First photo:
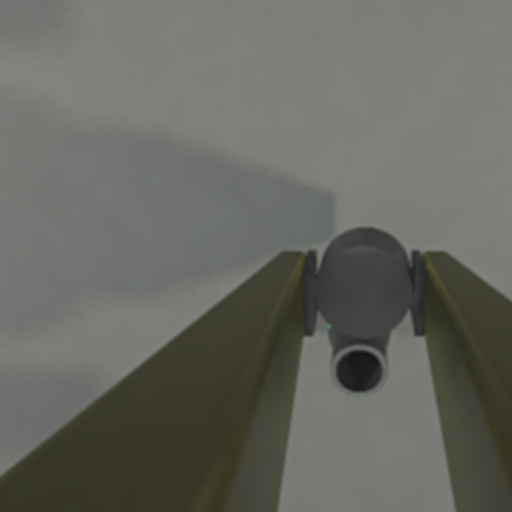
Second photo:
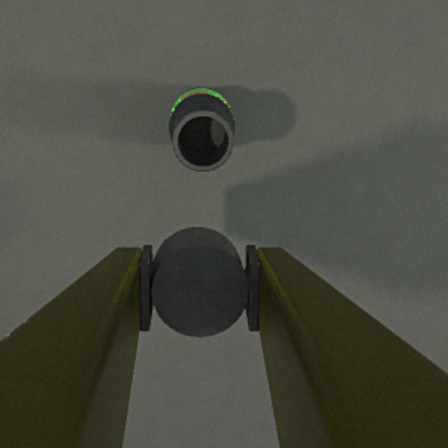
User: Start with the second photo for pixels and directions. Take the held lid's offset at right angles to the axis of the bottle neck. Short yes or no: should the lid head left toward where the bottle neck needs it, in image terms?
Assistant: No
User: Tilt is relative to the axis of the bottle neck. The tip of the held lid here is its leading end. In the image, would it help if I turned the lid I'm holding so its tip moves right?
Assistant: Yes
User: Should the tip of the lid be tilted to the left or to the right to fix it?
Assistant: The tip should be tilted to the right.
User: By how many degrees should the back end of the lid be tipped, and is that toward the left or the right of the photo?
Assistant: 2°, toward the left.
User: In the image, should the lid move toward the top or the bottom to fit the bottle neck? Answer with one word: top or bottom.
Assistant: top
